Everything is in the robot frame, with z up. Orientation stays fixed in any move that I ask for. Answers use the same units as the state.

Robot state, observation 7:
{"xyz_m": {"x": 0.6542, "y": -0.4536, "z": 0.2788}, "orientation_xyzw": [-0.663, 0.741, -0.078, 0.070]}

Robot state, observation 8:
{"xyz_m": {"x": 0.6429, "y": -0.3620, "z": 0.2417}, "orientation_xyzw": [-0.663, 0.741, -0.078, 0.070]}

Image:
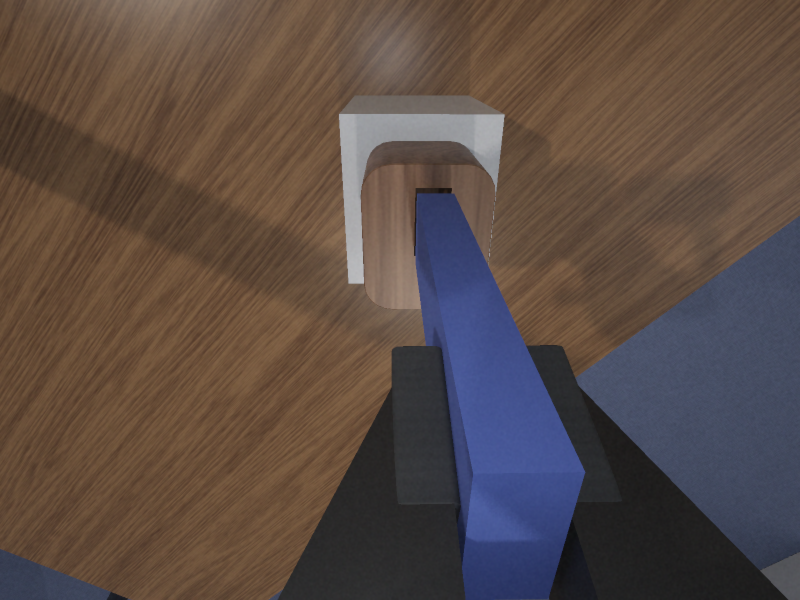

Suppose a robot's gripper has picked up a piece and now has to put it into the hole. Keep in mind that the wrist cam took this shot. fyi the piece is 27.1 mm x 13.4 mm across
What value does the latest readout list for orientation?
[-0.663, 0.741, -0.078, 0.070]
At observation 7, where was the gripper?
{"x": 0.6542, "y": -0.4536, "z": 0.2788}
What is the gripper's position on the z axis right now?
0.2417 m
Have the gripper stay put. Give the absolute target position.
{"x": 0.6429, "y": -0.3620, "z": 0.2417}
